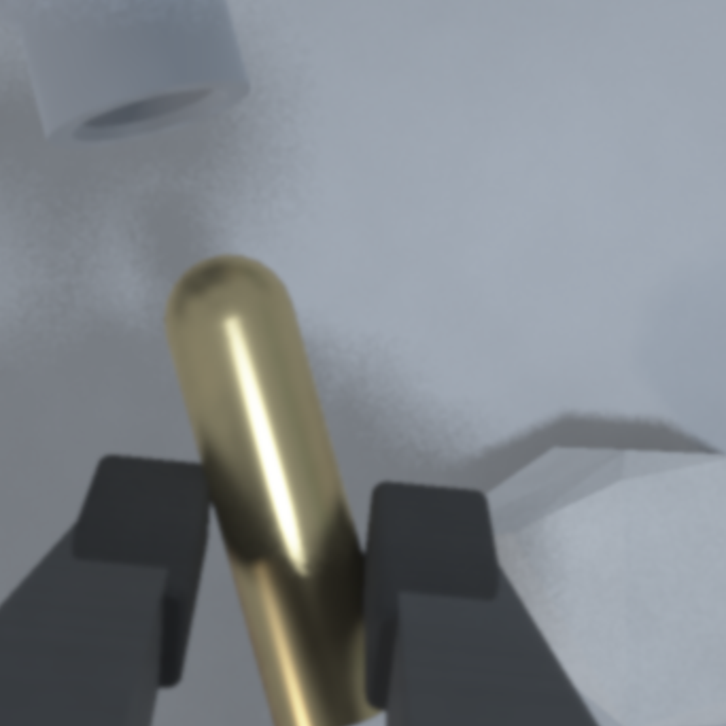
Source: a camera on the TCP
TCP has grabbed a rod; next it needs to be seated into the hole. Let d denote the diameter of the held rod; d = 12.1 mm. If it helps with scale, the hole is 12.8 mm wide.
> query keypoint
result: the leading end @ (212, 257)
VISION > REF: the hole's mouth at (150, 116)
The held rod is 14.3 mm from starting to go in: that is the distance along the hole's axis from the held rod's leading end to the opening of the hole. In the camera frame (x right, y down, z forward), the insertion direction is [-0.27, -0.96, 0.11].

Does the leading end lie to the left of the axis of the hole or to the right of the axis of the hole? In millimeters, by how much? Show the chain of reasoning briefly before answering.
Leading end at (212, 257), hole at (150, 116)
Gap along the axis ≈ 14.3 mm
Pushed straight in, it lands at (171, 110)
Its miss has a component of 22.4 px to the right
Scale that way ≈ 10.75 px/mm
Offset = 22.4 / 10.75 = 2.1 mm
So: Right, 2.1 mm
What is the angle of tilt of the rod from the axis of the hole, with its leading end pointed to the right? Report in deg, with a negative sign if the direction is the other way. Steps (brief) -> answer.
Leading end at (212, 257)
30 mm back along its center line: (300, 573)
If it were straight, that would be at (299, 578)
The difference has a component of 2.0 px to the right
At about 11.07 px/mm, that's 2.0 / 11.07 = 0.2 mm
Its back end leans asin(0.2 / 30) = 0° that way
So: 0
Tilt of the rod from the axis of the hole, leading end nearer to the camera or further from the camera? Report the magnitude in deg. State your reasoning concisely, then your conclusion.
Leading end at (212, 257)
30 mm back along its center line: (300, 573)
If it were straight, that would be at (299, 578)
The difference has a component of 3.8 px further from the camera
At about 1.77 px/mm, that's 3.8 / 1.77 = 2.1 mm
Its back end leans asin(2.1 / 30) = 4° that way, so its leading end points nearer to the camera
So: Nearer, 4 degrees
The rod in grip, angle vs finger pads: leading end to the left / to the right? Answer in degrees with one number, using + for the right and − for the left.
-21
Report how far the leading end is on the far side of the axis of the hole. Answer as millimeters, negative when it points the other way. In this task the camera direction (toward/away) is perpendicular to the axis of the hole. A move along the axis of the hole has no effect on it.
-0.1
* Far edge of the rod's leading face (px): (212, 257)
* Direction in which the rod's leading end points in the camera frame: [-0.27, -0.96, 0.03]
